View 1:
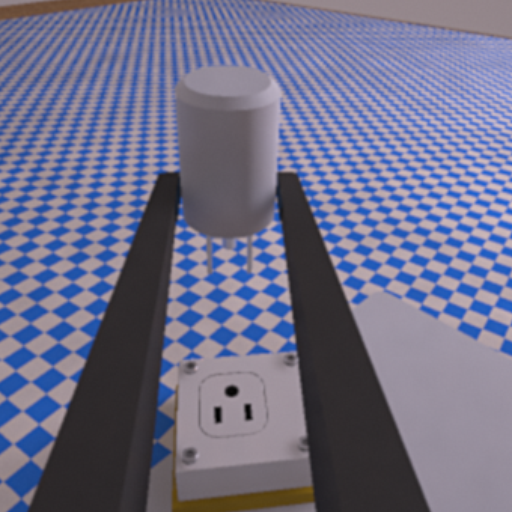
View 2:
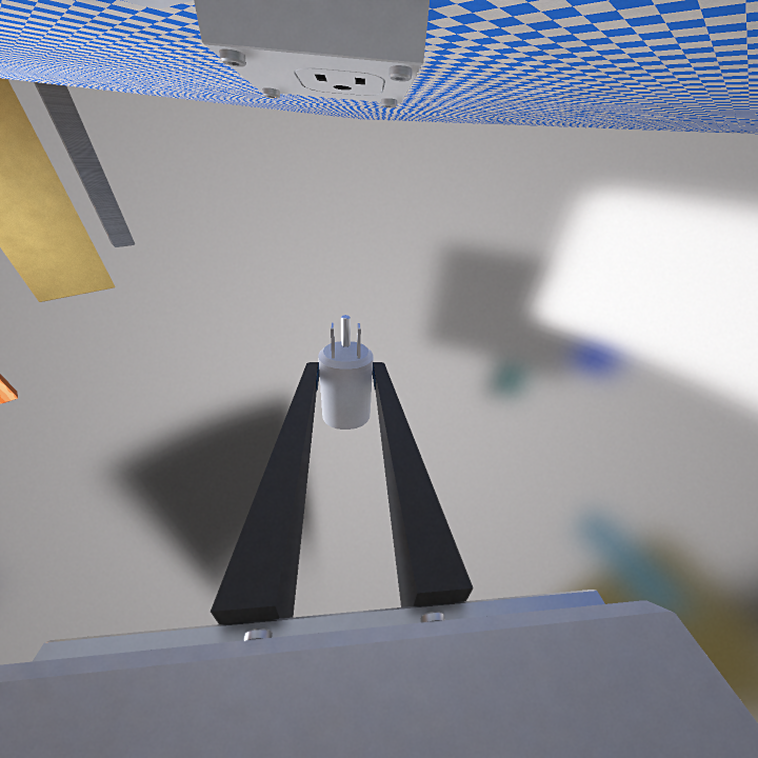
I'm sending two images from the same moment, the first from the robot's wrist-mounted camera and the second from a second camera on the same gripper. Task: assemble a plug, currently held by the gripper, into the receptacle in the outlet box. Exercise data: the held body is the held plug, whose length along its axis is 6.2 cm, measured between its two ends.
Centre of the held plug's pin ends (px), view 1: (229, 257)
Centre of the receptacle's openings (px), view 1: (232, 402)
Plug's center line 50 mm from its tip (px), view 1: (228, 122)
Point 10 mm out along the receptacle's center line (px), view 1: (232, 388)
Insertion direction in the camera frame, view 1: [-0.05, 0.83, 0.56]
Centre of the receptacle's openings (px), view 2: (341, 83)
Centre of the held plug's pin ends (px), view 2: (345, 321)
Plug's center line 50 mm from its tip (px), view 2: (346, 400)
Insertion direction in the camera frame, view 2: [0.05, -0.83, -0.56]
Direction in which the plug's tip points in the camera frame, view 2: [0.05, -0.83, -0.56]
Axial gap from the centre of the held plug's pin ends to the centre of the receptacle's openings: 85 mm
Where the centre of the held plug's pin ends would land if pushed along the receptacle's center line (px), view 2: (343, 81)
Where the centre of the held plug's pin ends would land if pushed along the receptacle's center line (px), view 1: (230, 410)

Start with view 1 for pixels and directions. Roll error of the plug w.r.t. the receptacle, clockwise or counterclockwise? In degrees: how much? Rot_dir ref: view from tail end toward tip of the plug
Clockwise, 3 degrees

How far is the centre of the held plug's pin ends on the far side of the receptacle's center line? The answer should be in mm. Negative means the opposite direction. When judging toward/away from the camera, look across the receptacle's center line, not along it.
-4

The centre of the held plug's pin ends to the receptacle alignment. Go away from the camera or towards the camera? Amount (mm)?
Away, 4 mm

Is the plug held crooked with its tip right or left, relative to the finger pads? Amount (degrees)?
0 degrees

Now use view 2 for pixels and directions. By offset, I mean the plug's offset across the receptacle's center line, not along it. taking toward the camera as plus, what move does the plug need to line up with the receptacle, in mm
-4 mm

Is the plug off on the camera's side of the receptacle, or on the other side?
the camera's side
